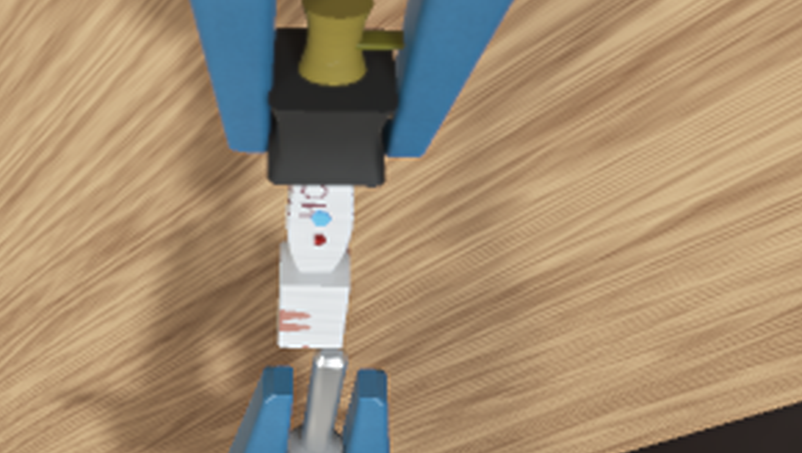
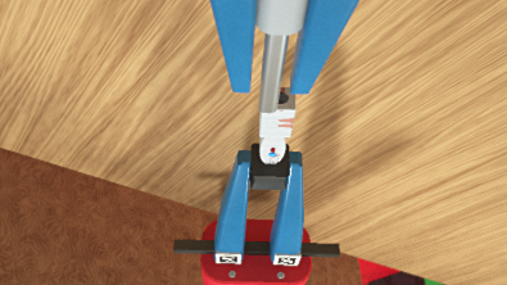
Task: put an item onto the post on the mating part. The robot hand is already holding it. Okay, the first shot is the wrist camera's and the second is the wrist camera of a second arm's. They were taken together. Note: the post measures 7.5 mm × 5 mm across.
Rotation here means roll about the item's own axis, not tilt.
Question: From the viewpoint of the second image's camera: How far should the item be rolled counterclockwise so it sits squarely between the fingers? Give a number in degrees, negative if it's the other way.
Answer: 0.0
